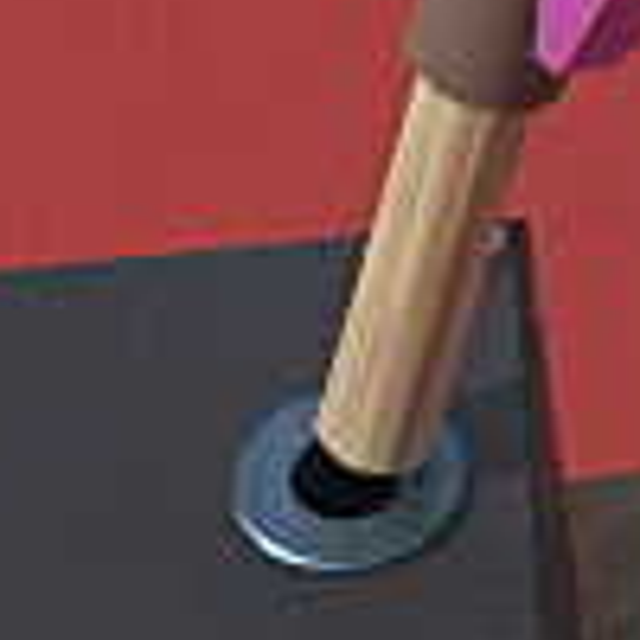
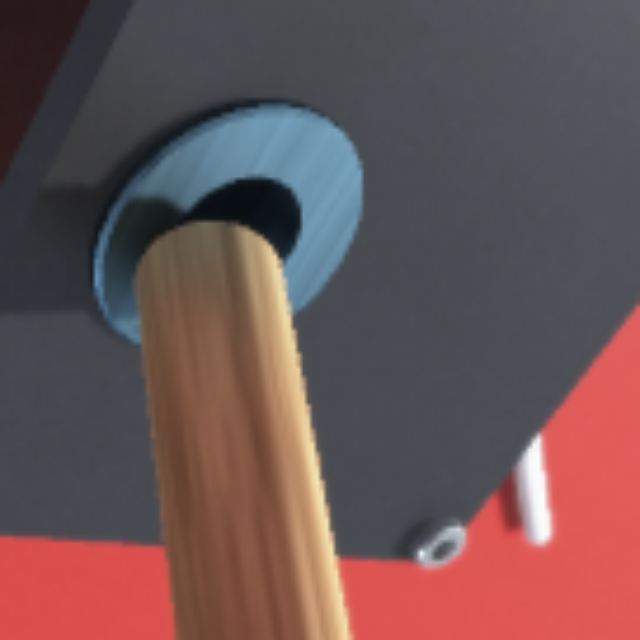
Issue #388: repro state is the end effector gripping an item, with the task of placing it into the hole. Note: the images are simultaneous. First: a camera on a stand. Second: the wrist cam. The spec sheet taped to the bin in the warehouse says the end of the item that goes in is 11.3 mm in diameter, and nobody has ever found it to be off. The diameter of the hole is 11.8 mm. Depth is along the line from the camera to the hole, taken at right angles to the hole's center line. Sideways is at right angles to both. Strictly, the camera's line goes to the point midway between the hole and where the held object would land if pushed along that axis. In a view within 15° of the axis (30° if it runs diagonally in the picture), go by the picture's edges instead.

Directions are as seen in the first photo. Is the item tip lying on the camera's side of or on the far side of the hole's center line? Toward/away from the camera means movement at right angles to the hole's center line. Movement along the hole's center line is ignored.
Far side
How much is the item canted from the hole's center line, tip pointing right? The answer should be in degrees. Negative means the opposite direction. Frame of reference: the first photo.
-20
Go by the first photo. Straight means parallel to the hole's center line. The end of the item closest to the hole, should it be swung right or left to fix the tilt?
It should be swung right.
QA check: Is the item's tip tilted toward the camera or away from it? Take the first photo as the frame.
The tip is tilted 5° toward the camera.
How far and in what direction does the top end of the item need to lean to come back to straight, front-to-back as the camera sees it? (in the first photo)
5° toward the camera
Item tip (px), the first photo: (371, 444)
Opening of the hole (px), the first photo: (349, 474)
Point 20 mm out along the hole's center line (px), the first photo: (325, 333)
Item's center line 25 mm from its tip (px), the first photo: (430, 246)
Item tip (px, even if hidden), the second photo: (207, 272)
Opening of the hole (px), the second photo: (234, 242)
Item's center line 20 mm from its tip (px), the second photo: (235, 457)
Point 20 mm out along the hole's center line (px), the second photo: (357, 419)
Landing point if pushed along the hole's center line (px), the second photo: (197, 258)
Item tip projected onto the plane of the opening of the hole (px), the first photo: (373, 455)
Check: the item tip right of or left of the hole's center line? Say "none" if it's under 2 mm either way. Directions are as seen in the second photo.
Left
